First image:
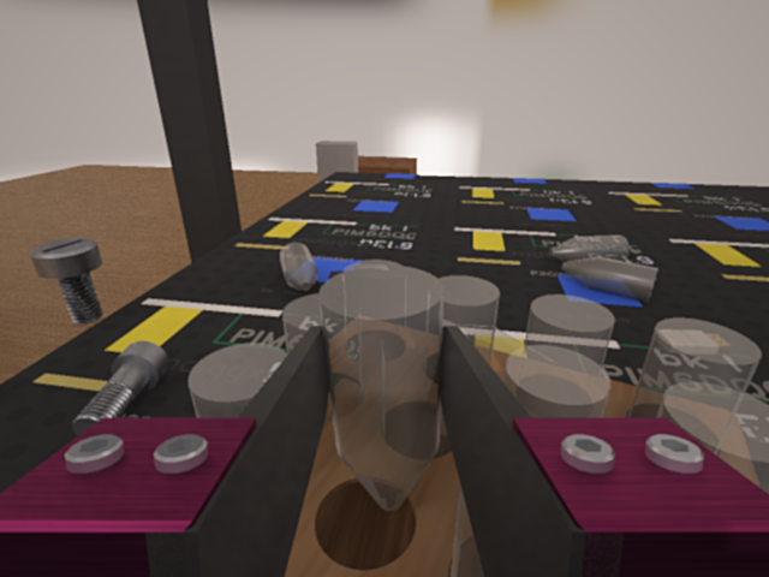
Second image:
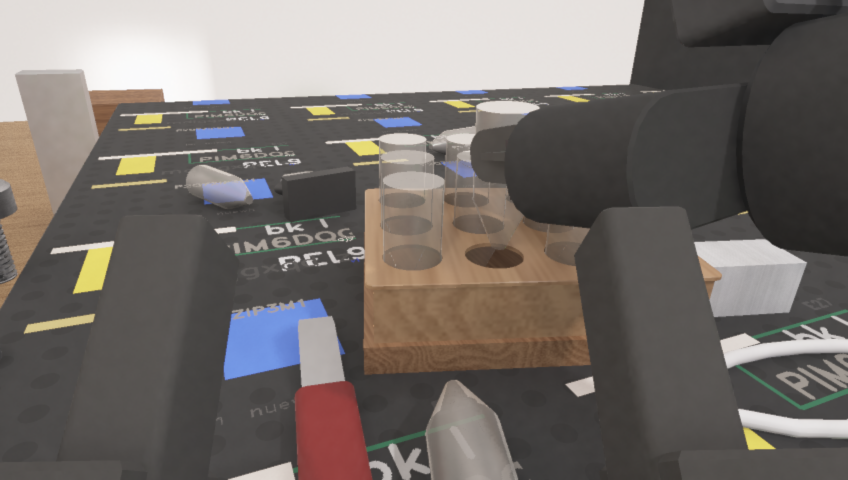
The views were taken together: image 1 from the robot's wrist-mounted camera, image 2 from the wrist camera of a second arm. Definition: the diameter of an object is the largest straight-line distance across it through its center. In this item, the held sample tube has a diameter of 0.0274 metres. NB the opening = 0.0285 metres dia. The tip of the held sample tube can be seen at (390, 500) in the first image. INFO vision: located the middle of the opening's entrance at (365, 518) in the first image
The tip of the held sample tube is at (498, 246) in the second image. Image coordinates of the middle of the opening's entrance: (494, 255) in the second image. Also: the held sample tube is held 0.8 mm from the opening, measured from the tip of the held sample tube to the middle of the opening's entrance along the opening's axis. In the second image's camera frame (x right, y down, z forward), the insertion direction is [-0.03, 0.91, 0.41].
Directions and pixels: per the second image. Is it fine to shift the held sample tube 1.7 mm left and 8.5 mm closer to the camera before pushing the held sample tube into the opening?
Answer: Yes. It's already straight, so go ahead.
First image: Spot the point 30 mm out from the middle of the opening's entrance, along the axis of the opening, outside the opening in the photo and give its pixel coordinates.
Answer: (363, 437)
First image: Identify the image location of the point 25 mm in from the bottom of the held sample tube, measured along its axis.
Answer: (387, 435)
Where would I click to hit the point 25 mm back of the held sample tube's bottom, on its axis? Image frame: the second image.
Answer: (501, 199)
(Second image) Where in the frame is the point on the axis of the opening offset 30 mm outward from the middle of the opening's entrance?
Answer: (499, 196)
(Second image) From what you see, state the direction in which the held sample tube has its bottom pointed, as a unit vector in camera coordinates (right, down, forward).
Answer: [0.00, 0.90, 0.43]
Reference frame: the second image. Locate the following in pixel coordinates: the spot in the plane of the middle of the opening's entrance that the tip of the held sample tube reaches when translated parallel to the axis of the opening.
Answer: (498, 248)
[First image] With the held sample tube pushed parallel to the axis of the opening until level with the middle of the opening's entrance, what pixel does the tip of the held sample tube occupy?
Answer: (390, 502)
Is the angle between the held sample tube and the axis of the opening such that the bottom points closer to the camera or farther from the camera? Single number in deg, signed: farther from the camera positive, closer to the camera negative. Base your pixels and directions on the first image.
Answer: 0
